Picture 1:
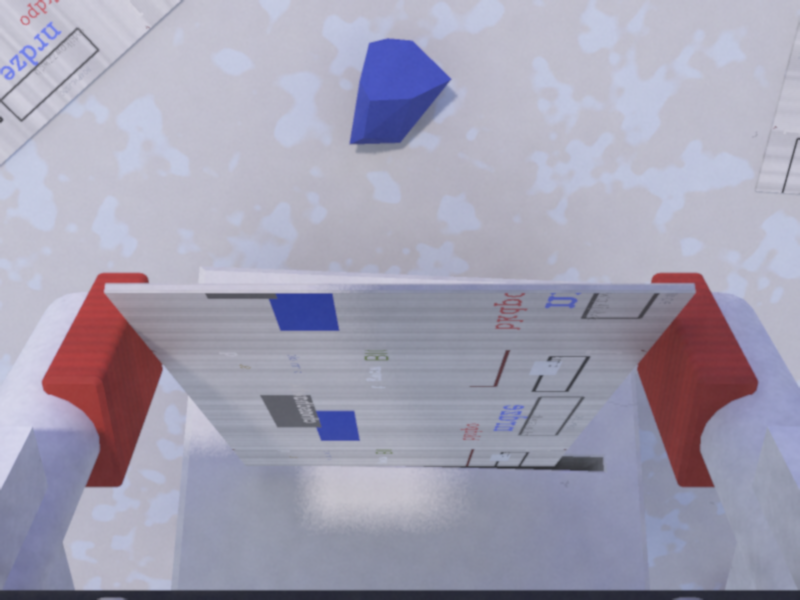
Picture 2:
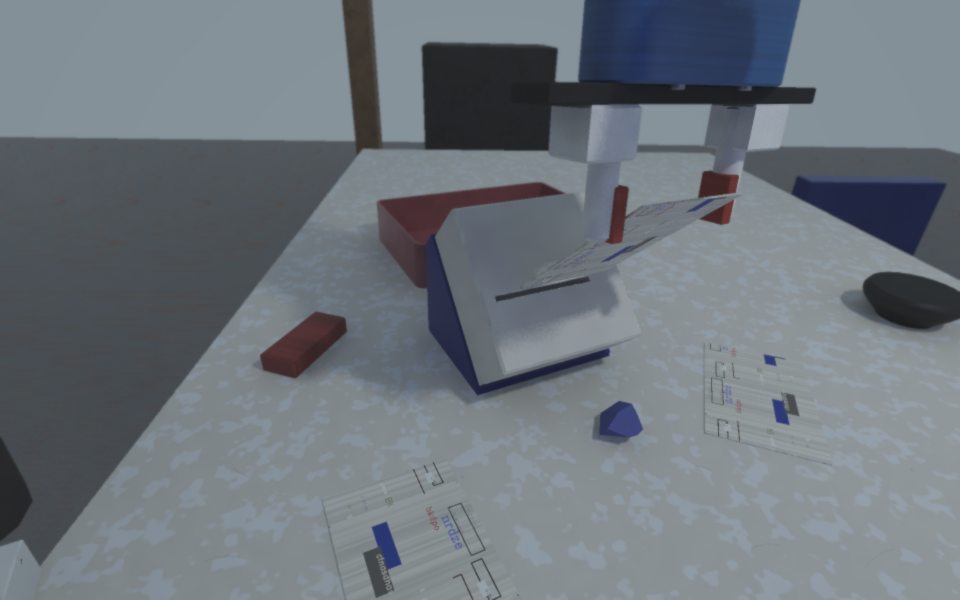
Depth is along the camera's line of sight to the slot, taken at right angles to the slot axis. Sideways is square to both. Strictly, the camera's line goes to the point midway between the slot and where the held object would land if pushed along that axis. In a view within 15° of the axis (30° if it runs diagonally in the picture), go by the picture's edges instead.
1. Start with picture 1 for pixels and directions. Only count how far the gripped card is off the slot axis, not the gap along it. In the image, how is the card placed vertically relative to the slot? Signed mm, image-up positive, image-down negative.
-2 mm
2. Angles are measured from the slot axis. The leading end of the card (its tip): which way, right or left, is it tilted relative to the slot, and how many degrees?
Right, 5°
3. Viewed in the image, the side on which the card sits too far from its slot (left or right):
Left
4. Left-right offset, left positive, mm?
10 mm
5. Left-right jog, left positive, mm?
-10 mm
